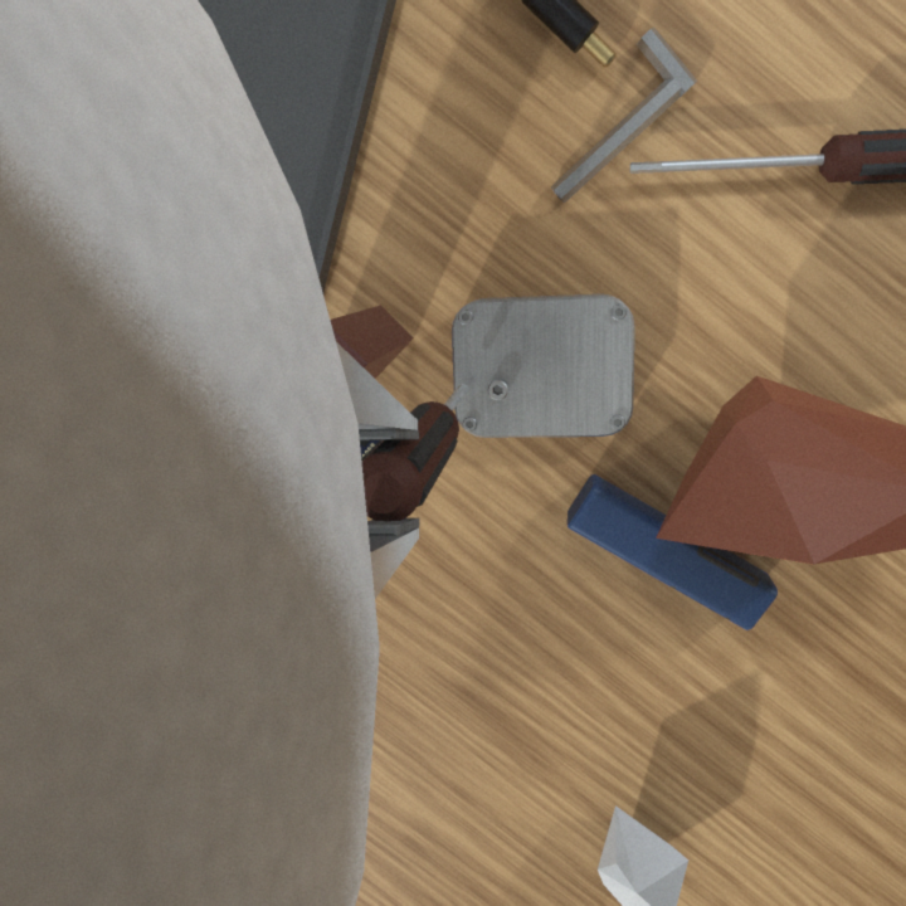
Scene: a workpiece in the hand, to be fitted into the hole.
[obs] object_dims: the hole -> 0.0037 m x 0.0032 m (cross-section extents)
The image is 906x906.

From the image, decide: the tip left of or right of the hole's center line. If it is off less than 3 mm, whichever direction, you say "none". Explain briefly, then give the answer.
Tip at (463, 388), hole at (497, 390)
Gap along the axis ≈ 2.0 mm
Pushed straight in, it lands at (464, 387)
Its miss has a component of 33.8 px left
Scale that way ≈ 2.86 px/mm
Offset = 33.8 / 2.86 = 11.8 mm
So: Left
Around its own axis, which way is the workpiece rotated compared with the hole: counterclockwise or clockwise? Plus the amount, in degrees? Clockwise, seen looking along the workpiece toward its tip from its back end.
Hard to tell from this view: somewhere between 26° clockwise and 5° counterclockwise. I'd look again from closer, or from another side.
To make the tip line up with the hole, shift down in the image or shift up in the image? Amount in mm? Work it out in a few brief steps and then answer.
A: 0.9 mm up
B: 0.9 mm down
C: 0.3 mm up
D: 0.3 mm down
Tip at (463, 388), hole at (497, 390)
Gap along the axis ≈ 2.0 mm
Pushed straight in, it lands at (464, 387)
Its miss has a component of 2.5 px up in the image
Scale that way ≈ 2.85 px/mm
Offset = 2.5 / 2.85 = 0.9 mm
So: B
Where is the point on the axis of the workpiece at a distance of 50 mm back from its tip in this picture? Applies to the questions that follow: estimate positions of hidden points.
(440, 417)
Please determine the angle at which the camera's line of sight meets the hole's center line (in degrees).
11°
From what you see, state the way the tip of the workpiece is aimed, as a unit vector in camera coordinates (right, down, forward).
[0.14, -0.25, 0.96]
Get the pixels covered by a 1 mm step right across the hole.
2.9
